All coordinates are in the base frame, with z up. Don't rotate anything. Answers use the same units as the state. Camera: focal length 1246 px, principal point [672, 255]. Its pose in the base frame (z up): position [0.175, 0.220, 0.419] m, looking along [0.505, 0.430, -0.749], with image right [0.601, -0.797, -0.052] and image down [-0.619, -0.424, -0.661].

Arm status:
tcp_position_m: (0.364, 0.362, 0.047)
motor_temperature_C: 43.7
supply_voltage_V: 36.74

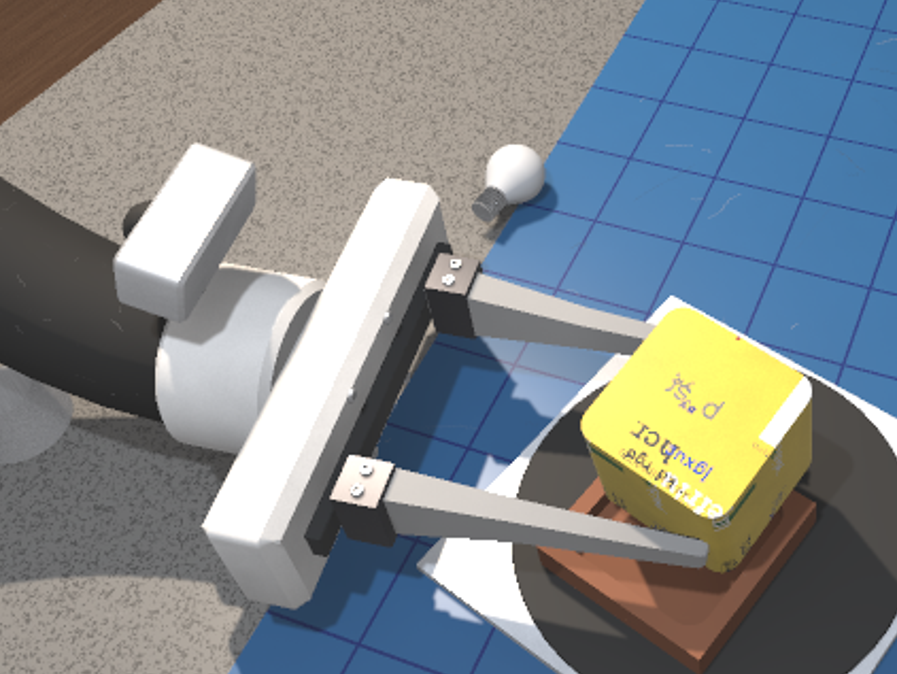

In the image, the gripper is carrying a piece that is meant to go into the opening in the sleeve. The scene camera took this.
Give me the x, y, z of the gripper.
(0.364, 0.362, 0.047)
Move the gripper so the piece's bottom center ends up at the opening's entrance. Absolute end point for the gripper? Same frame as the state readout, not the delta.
(0.343, 0.361, 0.038)
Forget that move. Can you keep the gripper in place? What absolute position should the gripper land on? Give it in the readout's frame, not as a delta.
(0.364, 0.362, 0.047)
